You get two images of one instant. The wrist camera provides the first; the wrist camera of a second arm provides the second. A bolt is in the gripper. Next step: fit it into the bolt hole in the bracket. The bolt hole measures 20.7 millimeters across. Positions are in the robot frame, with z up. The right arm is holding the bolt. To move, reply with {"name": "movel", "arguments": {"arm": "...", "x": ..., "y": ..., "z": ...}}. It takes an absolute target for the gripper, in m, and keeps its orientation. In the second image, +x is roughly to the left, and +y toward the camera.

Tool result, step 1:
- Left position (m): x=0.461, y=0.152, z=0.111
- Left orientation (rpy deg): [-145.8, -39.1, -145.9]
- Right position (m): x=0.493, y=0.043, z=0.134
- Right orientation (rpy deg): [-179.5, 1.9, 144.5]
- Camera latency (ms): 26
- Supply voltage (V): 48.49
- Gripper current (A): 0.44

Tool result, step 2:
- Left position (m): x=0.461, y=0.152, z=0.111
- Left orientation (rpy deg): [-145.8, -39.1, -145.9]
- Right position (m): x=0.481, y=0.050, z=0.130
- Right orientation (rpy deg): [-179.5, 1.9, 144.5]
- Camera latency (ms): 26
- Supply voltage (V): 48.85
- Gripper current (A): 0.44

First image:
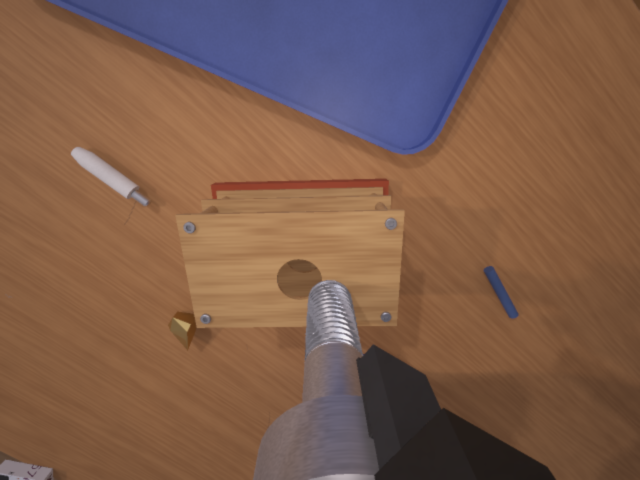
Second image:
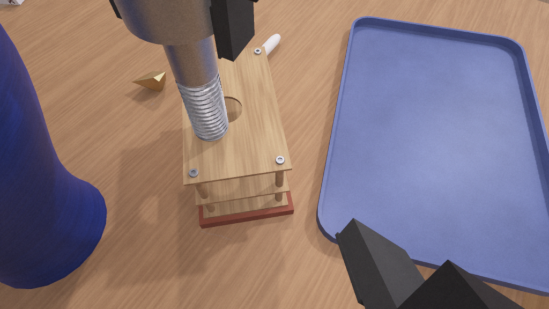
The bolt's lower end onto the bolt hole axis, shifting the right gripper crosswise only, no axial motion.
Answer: {"name": "movel", "arguments": {"arm": "right", "x": 0.472, "y": 0.036, "z": 0.130}}
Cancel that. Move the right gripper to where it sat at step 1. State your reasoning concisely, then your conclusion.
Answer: Now at x=0.481, y=0.050, z=0.130
Move by x=0.012, y=-0.007, z=0.004
x: 0.481 + 0.012 = 0.493
y: 0.050 - 0.007 = 0.043
z: 0.130 + 0.004 = 0.134
So: {"name": "movel", "arguments": {"arm": "right", "x": 0.493, "y": 0.043, "z": 0.134}}
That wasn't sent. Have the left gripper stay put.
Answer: {"name": "movel", "arguments": {"arm": "left", "x": 0.461, "y": 0.152, "z": 0.111}}
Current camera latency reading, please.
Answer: 26 ms
